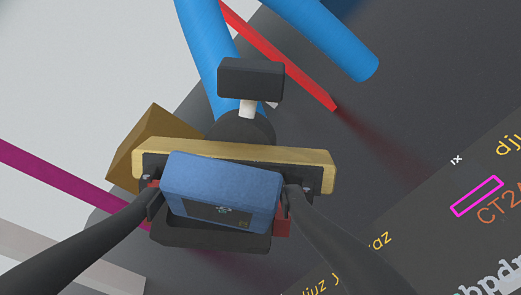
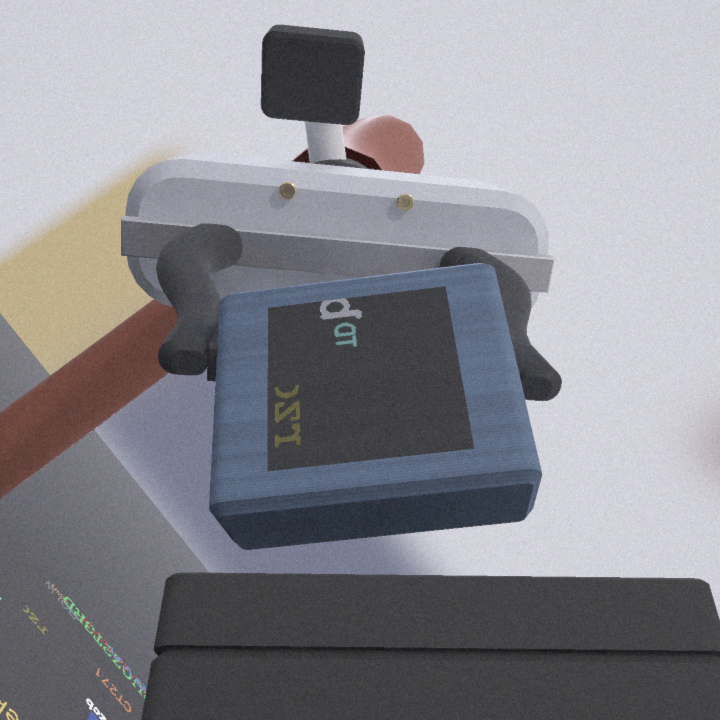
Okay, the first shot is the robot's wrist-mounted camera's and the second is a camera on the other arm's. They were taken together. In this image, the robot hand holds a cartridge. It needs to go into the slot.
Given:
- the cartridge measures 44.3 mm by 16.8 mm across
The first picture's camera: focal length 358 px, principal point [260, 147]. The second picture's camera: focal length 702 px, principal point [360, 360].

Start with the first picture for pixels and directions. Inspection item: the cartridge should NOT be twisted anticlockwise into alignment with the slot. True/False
False

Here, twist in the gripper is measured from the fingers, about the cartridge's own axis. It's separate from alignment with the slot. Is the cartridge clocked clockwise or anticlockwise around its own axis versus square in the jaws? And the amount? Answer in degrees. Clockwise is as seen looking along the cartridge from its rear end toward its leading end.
Clockwise, 13°

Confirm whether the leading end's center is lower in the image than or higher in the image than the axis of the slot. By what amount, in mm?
Lower, 0.9 mm

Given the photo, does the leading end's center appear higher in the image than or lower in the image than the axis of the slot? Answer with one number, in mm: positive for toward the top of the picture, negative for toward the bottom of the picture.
-0.9

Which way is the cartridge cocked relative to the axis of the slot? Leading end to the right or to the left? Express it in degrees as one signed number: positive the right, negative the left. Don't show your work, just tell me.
-5

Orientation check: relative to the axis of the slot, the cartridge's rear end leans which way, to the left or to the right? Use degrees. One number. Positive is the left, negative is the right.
-5

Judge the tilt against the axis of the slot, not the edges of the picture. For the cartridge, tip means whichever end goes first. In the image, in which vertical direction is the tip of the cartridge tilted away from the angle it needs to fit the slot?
Down

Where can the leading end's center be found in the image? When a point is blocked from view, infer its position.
[222, 207]

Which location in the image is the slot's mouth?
[213, 211]

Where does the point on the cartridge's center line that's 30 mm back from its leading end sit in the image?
[222, 186]

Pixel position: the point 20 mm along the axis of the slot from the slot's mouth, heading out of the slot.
[208, 202]

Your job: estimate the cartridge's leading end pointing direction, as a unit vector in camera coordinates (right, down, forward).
[-0.09, 0.42, 0.90]

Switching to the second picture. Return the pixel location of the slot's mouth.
[426, 619]

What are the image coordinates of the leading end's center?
[378, 519]

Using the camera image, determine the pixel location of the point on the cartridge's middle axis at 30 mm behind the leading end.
[362, 342]

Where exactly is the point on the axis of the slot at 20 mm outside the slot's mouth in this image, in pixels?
[419, 476]

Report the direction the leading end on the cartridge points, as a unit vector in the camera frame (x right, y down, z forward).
[0.07, 0.83, -0.55]

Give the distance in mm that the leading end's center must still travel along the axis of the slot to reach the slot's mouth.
13.6 mm

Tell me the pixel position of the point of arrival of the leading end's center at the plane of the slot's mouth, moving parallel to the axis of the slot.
[379, 619]

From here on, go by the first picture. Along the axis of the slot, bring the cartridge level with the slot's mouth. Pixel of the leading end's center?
[225, 213]
